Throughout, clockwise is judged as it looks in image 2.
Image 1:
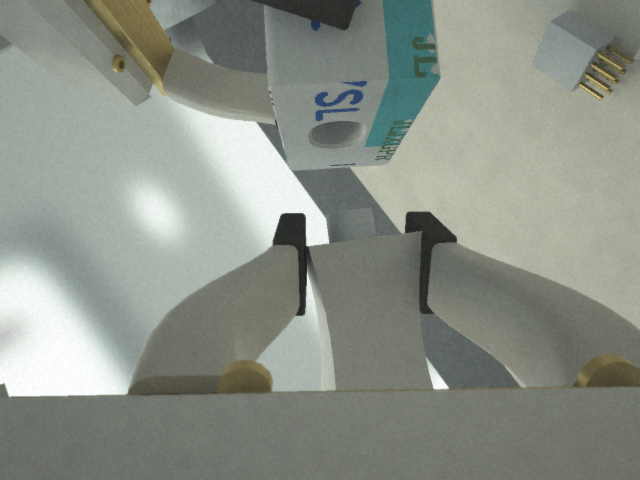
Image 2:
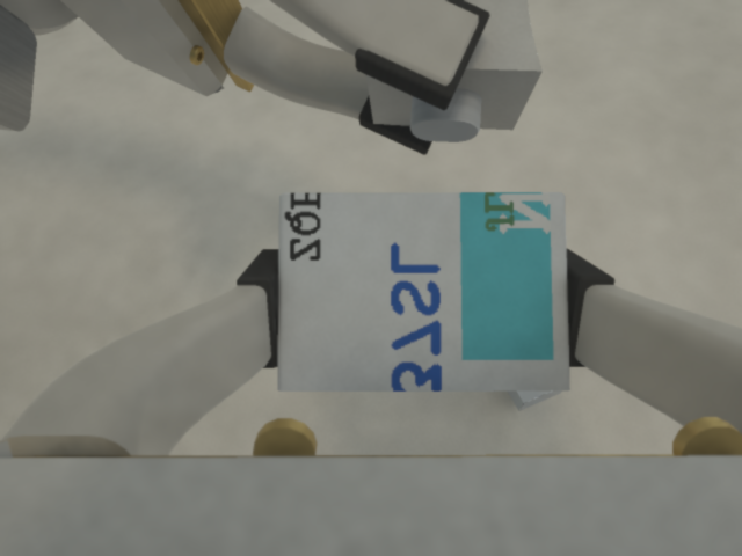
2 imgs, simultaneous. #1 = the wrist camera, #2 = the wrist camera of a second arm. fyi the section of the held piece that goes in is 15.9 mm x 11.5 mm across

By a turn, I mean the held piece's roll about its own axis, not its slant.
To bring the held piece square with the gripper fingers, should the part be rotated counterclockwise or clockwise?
Clockwise
